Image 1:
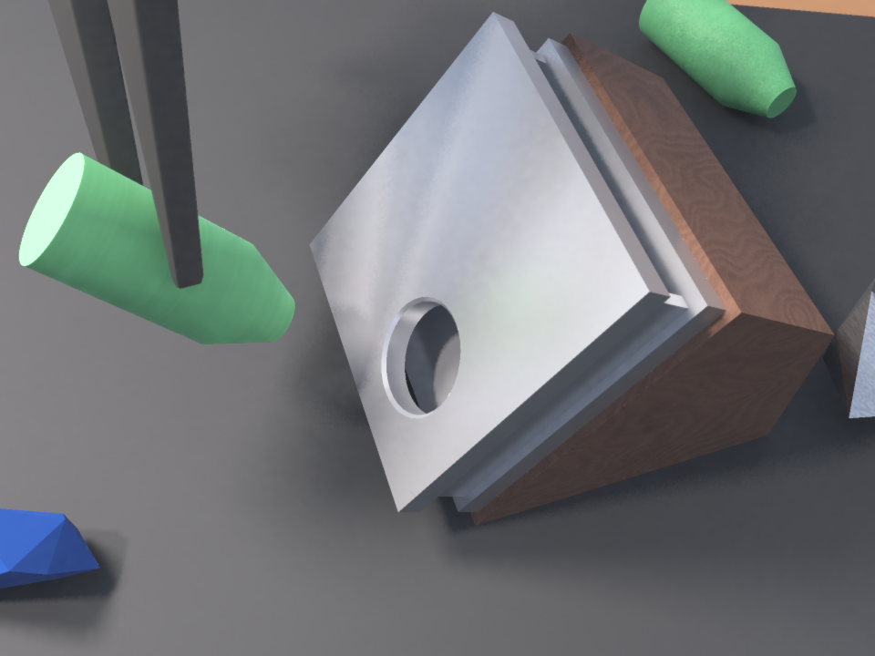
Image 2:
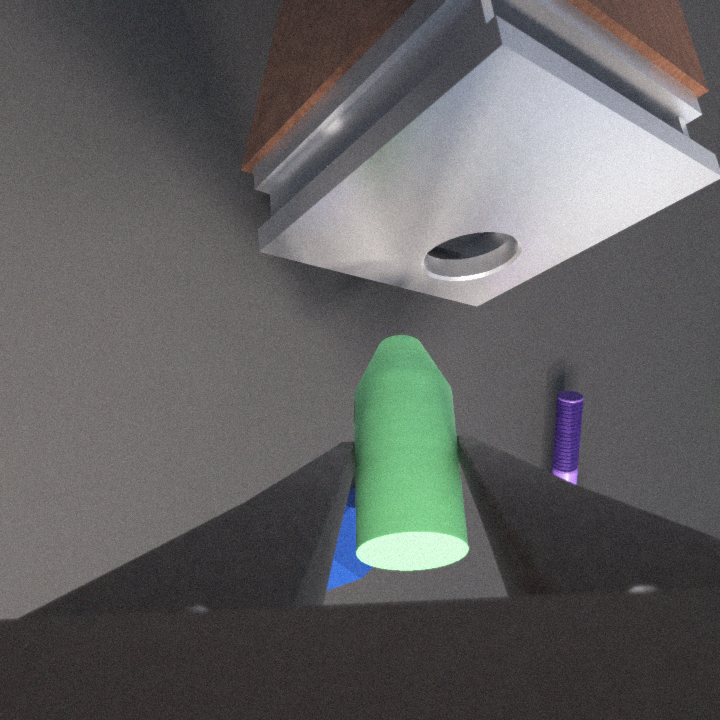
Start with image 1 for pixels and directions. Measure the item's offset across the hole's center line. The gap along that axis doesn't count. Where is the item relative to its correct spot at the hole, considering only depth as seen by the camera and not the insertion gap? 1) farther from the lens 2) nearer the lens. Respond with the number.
1

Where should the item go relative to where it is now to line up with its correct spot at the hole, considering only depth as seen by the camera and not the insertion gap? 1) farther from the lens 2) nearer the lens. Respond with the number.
2

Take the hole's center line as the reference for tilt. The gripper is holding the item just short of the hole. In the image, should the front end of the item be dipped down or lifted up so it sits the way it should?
up

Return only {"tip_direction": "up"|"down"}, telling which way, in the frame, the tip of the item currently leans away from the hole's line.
{"tip_direction": "down"}

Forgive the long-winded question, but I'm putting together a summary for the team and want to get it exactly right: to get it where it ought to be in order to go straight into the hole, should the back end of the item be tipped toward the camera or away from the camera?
Toward

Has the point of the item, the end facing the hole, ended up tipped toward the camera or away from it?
Toward the camera

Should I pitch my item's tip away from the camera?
Yes.

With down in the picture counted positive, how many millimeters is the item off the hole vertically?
-4.0 mm

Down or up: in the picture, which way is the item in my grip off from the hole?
up

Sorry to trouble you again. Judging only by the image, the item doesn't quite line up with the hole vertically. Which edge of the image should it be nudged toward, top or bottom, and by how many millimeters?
Bottom, 4.0 mm
